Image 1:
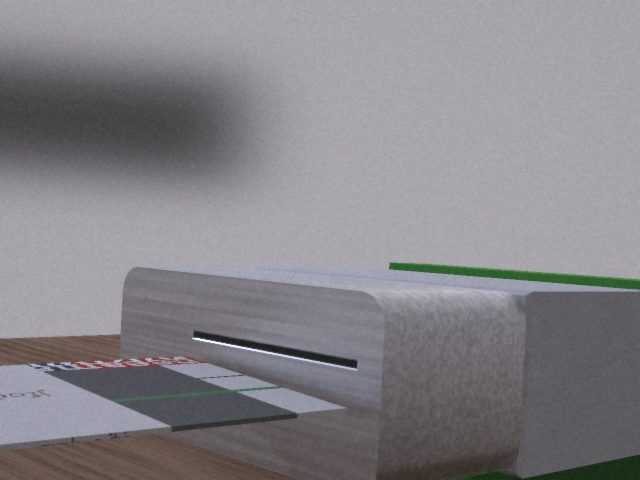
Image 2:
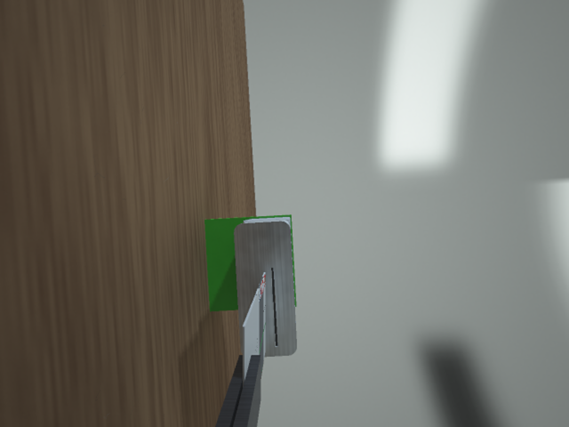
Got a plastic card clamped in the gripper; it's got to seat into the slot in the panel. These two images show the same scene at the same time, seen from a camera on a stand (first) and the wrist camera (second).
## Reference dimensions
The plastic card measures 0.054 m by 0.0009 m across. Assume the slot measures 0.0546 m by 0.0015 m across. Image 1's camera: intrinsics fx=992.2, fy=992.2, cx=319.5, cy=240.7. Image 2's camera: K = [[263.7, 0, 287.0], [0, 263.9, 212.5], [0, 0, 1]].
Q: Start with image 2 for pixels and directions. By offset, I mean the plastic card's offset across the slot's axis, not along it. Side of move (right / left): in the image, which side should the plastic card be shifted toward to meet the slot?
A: Right
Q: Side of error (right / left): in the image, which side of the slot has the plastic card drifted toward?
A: Left
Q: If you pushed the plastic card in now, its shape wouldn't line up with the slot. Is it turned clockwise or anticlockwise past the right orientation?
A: It's turned clockwise past it.
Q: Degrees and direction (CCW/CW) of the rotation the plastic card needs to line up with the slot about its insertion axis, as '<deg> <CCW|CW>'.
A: 3.2 CCW
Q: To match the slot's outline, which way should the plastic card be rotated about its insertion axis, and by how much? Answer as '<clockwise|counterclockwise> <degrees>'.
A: counterclockwise 3.2
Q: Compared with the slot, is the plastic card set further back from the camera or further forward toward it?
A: Further back
